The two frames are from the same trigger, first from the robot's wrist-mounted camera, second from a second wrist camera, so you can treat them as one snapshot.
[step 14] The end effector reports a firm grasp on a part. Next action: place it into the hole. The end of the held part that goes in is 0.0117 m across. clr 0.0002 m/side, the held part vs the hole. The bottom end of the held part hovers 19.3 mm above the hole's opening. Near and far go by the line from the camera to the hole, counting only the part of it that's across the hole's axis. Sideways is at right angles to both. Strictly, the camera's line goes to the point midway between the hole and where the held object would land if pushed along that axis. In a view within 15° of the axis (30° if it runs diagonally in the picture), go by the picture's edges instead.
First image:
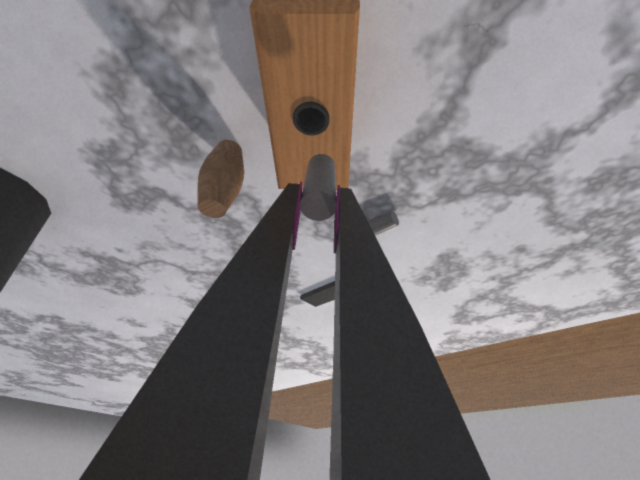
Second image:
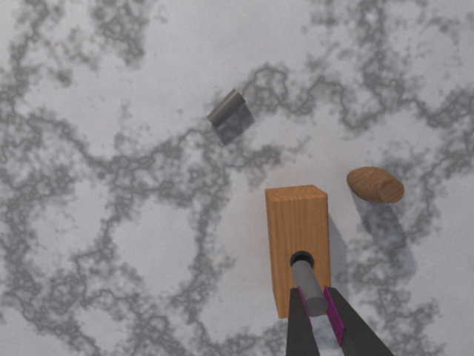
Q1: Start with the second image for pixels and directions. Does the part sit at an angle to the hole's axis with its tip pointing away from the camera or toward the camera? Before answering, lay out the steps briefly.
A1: Tip at (300, 268)
20 mm back along its center line: (310, 295)
If it were straight, that would be at (310, 288)
The difference has a component of 7.1 px away from the camera
At about 1.87 px/mm, that's 7.1 / 1.87 = 3.8 mm
Its tail end leans asin(3.8 / 20) = 11° that way, so its tip points toward the camera
=> toward
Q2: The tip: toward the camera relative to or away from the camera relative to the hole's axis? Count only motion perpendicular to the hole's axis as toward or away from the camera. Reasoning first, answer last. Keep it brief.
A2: The second image: tip at (300, 268), hole at (302, 263)
The first image: tip at (321, 166), hole at (310, 120)
Let g be the gap along the axis, d the offset away from the second image's camera, and s the offset to the right in the second image
s ≈ -2.1 mm
In the second image it looks 2.1 mm out along the axis: 0.5 g + 0.87 d + 0.01 s = 2.1
In the first image it looks 16.4 mm out along the axis: 0.57 g - 0.72 d + 0.39 s = 16.4
Solving: g = 19.3 mm, d = -8.6 mm
=> toward
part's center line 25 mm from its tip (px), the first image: (318, 203)
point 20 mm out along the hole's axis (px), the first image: (307, 152)
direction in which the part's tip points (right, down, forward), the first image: [0.05, -0.67, 0.74]
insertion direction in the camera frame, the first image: [0.05, -0.80, 0.59]
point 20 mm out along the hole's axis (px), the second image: (310, 280)
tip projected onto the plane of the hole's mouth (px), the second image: (293, 253)
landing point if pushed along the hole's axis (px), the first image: (323, 135)
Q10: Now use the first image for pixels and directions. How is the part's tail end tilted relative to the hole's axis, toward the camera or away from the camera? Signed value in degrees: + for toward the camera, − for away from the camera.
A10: +12
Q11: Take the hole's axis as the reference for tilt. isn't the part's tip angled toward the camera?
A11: no
